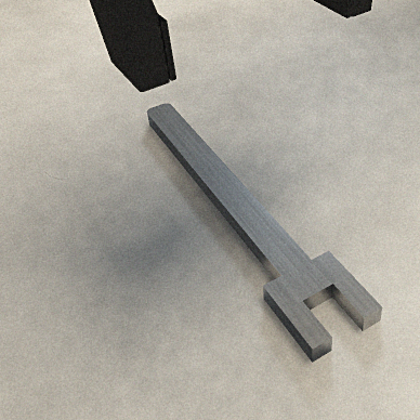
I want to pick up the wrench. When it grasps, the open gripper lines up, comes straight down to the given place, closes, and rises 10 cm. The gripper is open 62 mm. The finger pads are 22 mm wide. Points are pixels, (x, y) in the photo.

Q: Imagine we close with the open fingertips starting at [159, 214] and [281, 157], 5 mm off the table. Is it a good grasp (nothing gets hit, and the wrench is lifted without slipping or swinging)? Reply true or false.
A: true
